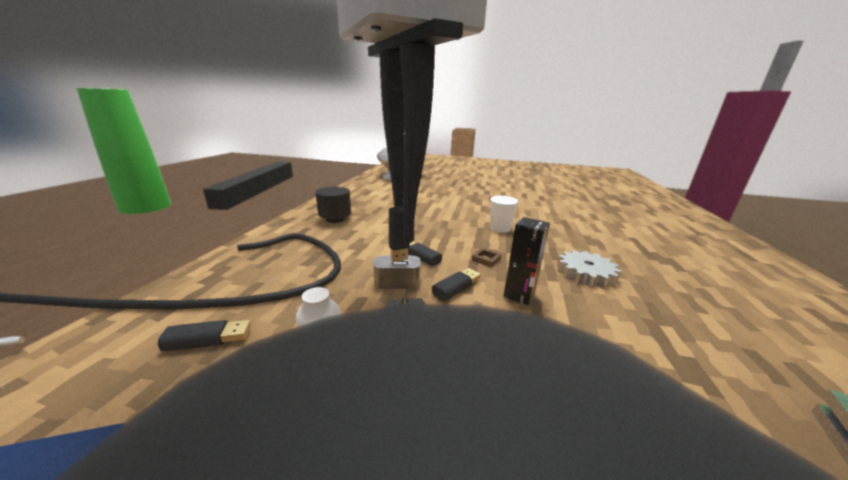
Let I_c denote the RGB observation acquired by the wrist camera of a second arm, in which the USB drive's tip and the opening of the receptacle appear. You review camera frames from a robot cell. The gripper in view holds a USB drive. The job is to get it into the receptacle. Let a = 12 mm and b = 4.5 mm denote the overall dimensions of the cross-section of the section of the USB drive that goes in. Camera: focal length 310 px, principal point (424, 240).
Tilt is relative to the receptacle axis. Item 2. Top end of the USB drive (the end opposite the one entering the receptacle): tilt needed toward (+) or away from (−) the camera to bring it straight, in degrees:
-8°
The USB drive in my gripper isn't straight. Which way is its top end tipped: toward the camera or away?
Toward the camera.
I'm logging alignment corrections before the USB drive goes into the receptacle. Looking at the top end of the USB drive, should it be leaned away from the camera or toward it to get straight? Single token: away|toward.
away
